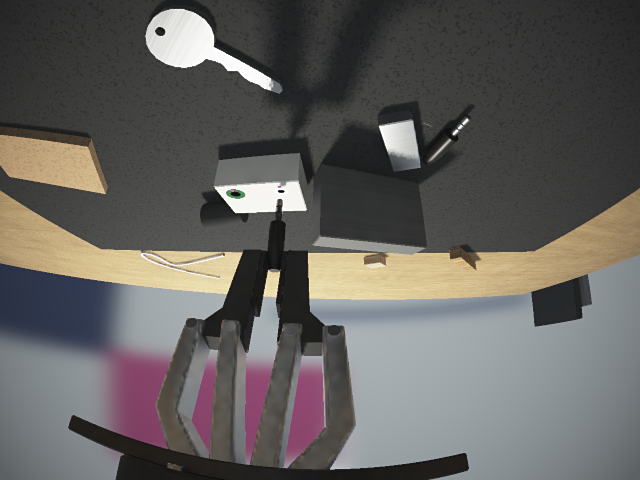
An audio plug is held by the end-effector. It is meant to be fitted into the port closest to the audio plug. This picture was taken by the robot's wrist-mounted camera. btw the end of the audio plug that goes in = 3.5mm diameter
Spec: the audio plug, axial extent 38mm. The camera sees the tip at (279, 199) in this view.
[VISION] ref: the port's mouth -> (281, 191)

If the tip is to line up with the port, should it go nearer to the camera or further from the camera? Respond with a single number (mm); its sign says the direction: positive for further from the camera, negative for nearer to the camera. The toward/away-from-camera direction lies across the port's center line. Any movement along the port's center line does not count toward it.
2
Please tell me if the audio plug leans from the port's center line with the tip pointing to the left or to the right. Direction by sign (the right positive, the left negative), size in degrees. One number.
1
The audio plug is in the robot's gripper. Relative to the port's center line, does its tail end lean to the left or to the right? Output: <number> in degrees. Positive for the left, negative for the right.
1
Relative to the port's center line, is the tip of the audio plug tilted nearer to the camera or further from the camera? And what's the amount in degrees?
Further, 4°
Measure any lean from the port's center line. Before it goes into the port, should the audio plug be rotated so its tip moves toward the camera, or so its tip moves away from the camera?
It should be rotated so its tip moves toward the camera.
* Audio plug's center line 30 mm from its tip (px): (275, 254)
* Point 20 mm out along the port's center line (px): (278, 226)
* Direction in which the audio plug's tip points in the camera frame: [0.01, -0.91, 0.41]
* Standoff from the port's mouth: 6 mm
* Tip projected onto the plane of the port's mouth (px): (280, 189)
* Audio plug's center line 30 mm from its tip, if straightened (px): (276, 255)
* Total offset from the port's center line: 2 mm
